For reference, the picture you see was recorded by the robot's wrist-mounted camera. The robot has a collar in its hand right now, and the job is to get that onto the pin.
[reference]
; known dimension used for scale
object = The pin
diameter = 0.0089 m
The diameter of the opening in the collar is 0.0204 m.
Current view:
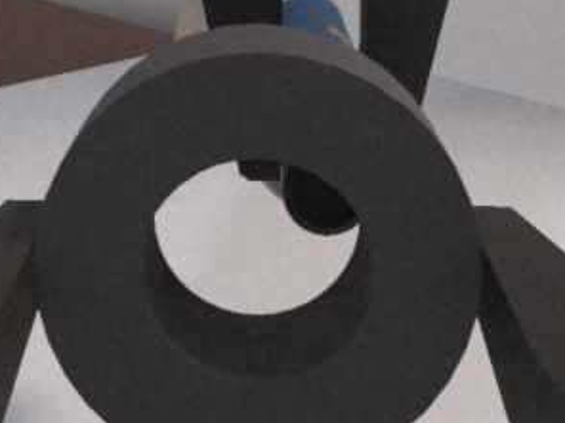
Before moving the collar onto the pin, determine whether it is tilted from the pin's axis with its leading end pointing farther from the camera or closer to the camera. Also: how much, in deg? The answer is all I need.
0.0 deg
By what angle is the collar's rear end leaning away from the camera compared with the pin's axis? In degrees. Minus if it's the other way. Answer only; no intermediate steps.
0.0
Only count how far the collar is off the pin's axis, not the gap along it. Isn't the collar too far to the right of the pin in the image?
No
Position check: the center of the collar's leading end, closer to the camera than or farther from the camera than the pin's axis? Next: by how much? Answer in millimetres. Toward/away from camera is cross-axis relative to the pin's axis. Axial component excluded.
1.4 mm farther
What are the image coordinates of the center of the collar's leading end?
[256, 216]
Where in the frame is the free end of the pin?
[327, 196]
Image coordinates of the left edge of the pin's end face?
[294, 199]
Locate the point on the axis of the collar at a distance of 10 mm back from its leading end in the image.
[256, 252]
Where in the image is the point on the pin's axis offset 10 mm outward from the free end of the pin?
[334, 230]
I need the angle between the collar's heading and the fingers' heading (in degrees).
6.0
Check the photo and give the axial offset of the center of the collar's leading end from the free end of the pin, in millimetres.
0.4
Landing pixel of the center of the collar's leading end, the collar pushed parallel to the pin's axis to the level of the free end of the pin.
[256, 215]
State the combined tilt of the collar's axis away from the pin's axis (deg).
0.0
